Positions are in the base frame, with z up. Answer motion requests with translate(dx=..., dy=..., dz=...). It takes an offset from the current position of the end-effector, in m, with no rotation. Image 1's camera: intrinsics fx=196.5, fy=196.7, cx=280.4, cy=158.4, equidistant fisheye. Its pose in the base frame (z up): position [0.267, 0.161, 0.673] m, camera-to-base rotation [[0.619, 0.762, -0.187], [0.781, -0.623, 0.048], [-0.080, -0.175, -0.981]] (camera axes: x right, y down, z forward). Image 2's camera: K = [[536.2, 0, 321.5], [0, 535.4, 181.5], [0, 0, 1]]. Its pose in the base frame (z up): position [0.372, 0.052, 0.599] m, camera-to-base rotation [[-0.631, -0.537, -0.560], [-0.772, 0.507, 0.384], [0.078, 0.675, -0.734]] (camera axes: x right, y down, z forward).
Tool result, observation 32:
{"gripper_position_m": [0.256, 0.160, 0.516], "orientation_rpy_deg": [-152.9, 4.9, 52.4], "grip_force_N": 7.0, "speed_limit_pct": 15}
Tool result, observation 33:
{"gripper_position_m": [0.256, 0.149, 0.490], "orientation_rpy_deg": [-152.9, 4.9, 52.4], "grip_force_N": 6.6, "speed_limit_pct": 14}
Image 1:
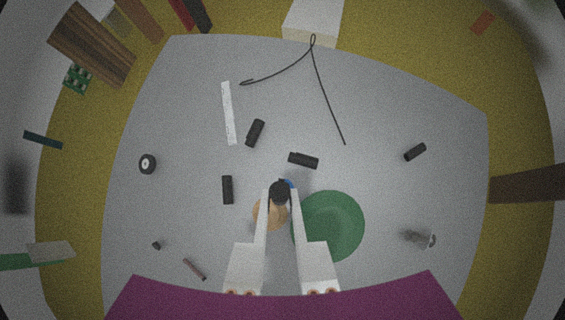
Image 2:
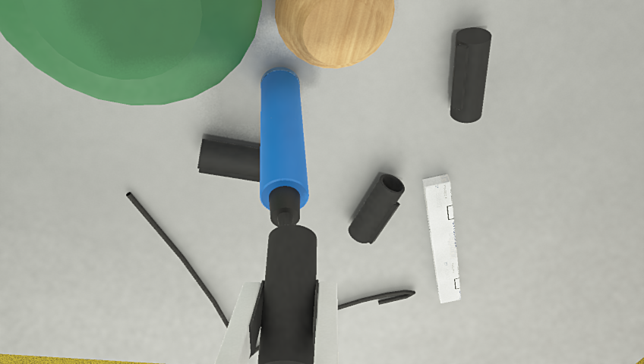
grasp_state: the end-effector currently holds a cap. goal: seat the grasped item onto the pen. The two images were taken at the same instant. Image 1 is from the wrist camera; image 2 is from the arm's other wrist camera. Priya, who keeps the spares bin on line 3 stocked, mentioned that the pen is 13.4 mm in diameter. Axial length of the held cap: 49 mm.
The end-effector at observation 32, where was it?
[0.256, 0.160, 0.516]

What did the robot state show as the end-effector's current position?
[0.256, 0.149, 0.490]

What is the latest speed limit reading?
14%
